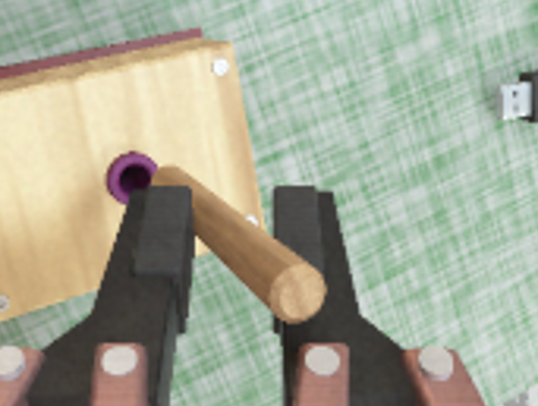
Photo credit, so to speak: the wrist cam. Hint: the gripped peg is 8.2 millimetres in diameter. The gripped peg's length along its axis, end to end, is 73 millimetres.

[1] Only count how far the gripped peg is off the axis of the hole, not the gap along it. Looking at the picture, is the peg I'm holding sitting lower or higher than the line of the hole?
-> higher

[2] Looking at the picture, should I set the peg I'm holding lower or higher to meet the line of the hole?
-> lower

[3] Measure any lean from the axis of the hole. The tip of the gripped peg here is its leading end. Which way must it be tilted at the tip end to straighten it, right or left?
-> left

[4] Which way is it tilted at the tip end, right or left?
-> right

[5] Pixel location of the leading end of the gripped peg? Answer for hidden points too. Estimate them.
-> [167, 181]

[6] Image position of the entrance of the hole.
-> [135, 180]

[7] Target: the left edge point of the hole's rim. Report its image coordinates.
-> [119, 182]

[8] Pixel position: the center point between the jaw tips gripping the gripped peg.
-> [232, 217]

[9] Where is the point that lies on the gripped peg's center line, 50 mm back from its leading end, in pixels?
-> [243, 246]

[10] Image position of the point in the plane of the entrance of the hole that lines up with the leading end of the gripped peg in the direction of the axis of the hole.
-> [134, 157]

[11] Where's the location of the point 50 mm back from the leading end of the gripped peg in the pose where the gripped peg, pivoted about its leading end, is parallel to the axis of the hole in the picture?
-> [257, 246]
